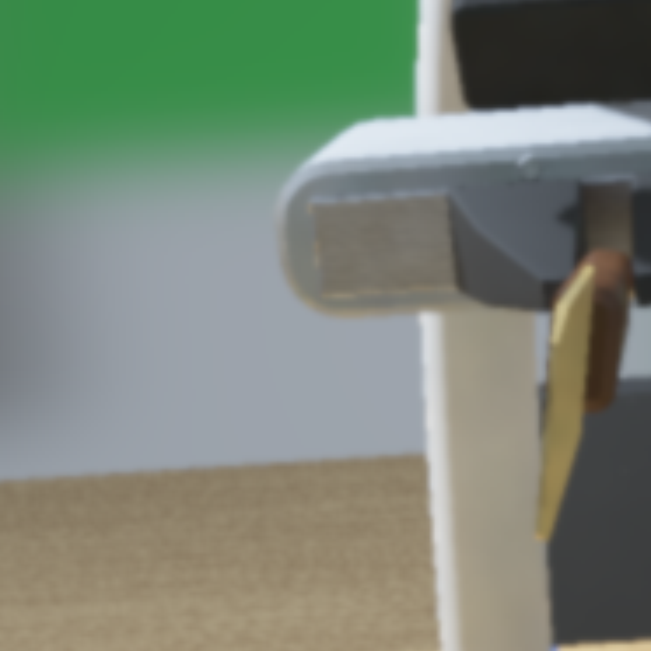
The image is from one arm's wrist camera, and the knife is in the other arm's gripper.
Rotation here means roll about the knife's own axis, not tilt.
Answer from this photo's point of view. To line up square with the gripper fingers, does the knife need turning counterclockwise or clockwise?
counterclockwise
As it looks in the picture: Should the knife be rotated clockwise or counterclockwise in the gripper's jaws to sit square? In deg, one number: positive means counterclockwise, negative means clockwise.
9
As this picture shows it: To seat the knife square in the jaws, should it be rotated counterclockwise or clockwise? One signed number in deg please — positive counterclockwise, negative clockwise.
9
